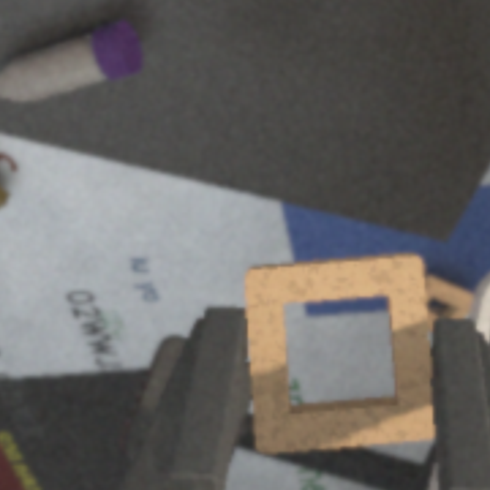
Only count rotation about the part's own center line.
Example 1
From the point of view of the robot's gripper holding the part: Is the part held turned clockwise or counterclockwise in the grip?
counterclockwise
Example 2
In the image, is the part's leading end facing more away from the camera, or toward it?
away
